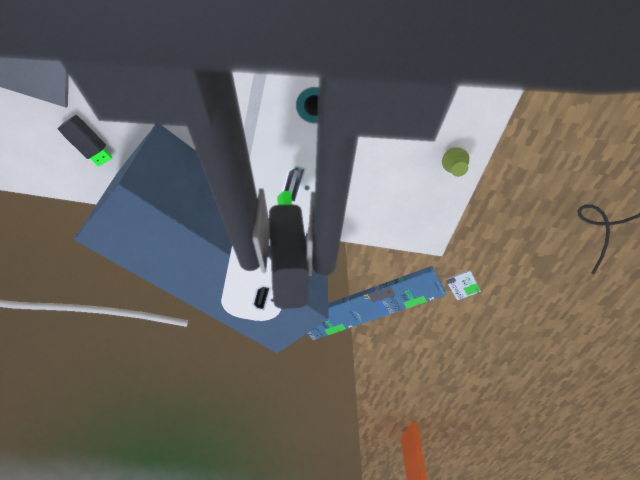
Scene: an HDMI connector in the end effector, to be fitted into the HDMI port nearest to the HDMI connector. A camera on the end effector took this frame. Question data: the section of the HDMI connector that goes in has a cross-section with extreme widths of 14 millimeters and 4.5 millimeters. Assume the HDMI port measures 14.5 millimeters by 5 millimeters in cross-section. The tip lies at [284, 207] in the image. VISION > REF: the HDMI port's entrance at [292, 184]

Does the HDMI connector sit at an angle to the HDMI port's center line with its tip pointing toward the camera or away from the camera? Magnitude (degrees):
Toward, 1 degree
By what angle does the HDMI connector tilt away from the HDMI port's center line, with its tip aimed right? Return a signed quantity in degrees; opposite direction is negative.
-6
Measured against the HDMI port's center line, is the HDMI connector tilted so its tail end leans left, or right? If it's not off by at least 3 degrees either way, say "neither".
Right
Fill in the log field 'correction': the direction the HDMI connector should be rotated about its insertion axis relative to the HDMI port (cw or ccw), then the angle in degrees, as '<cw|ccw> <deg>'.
cw 13
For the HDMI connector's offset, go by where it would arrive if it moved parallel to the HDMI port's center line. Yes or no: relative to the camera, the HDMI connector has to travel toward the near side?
Yes
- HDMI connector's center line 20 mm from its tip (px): [287, 247]
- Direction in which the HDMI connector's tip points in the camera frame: [-0.11, -0.66, 0.75]
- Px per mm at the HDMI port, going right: 2.8
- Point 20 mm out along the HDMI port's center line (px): [290, 217]
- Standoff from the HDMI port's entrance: 14 mm
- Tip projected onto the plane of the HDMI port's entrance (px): [286, 185]
